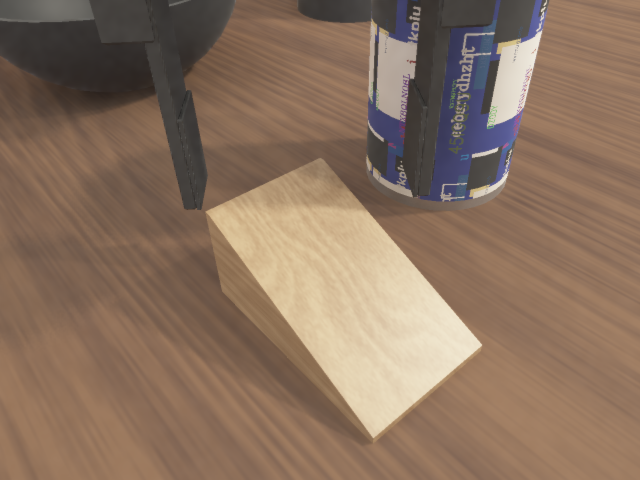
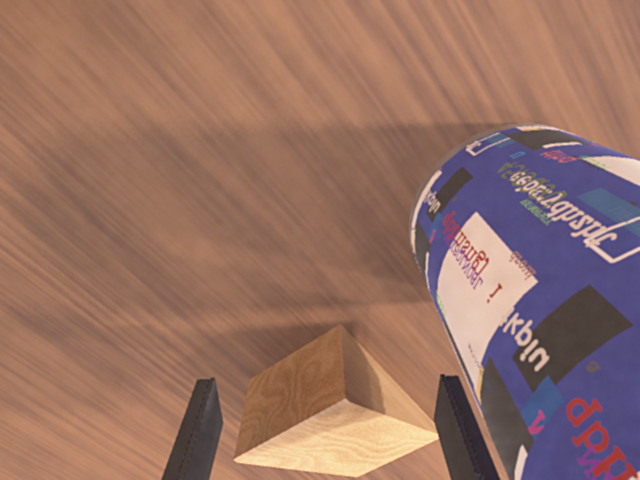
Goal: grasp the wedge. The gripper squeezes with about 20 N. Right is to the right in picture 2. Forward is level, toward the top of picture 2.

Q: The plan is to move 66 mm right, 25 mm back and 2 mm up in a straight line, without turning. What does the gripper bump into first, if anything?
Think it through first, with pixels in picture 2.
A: Path of the gripper's tip: (327, 398) to (507, 452)
Height above the table: 30 mm to 32 mm
After 13 mm, a finger hits the wedge at (255, 448).
Answer: The wedge
